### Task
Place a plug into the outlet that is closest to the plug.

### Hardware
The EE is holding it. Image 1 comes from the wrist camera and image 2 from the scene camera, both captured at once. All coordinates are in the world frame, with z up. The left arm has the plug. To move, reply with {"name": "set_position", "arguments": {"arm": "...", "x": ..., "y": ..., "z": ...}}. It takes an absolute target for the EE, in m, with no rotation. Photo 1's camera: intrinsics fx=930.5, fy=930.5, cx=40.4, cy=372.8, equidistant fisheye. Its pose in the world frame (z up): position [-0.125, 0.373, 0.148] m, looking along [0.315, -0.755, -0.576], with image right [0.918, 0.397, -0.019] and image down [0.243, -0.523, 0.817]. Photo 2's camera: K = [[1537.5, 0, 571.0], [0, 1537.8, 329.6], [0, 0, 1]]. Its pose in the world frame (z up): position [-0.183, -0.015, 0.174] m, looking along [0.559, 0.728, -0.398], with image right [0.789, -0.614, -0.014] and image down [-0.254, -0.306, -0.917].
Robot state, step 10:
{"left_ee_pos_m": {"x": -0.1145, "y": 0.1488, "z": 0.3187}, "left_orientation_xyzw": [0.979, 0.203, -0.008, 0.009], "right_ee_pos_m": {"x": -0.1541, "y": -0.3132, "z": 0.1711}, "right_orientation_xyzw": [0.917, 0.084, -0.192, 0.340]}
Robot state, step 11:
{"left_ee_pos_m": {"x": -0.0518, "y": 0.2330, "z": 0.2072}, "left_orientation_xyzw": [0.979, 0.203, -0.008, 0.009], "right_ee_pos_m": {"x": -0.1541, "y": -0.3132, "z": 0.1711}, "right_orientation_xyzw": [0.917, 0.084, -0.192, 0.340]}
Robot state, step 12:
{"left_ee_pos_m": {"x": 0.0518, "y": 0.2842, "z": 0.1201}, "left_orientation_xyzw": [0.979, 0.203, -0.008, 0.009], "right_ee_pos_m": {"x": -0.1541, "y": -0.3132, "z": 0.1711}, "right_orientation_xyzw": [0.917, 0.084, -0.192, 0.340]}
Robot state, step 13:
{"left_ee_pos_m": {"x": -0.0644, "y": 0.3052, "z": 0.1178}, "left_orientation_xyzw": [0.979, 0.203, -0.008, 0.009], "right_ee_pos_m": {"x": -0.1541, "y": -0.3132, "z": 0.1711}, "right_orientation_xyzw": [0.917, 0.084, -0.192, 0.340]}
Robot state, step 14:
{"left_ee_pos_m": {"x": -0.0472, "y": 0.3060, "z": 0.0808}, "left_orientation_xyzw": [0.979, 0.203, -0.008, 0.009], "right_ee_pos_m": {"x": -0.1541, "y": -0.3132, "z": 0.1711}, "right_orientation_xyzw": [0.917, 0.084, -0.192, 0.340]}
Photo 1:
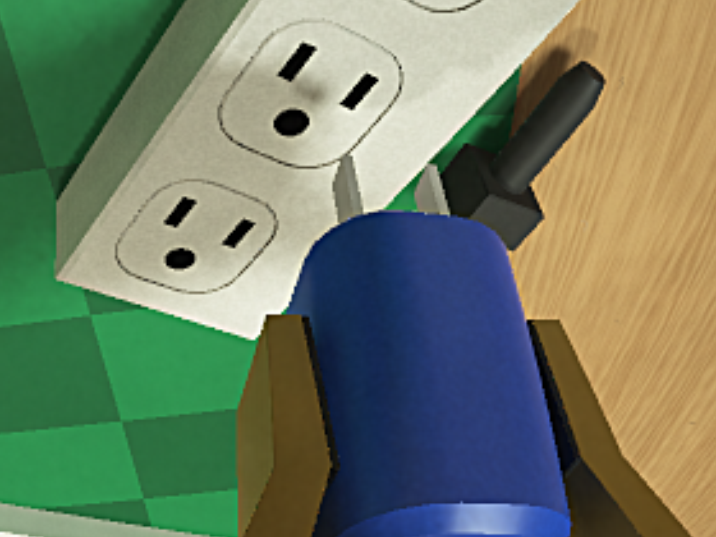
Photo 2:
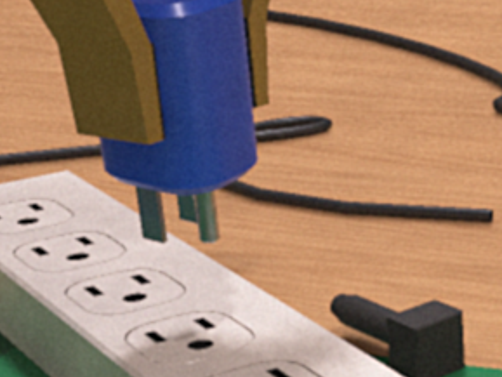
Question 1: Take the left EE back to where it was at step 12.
{"name": "set_position", "arguments": {"arm": "left", "x": 0.0518, "y": 0.2842, "z": 0.1201}}
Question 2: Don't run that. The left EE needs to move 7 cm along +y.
{"name": "set_position", "arguments": {"arm": "left", "x": -0.0472, "y": 0.3760, "z": 0.0808}}
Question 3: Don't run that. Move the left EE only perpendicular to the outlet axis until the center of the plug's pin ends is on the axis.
{"name": "set_position", "arguments": {"arm": "left", "x": -0.0516, "y": 0.3032, "z": 0.0808}}
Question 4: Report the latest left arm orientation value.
[0.979, 0.203, -0.008, 0.009]
